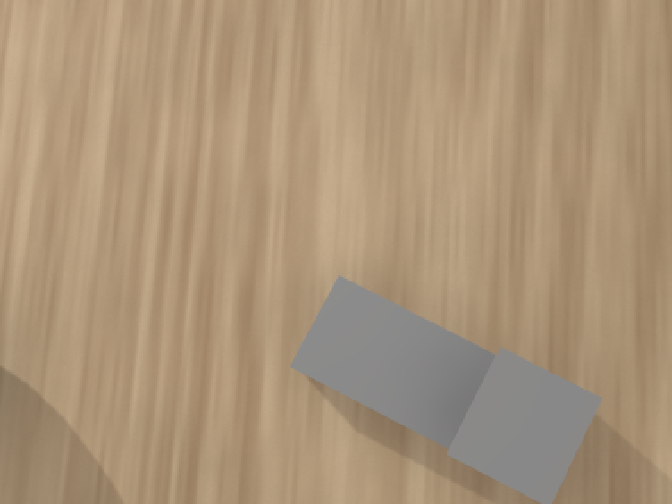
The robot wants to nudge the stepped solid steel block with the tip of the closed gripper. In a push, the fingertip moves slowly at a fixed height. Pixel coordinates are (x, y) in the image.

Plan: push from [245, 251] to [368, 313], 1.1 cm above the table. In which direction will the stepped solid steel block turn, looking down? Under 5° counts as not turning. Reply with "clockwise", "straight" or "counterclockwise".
straight
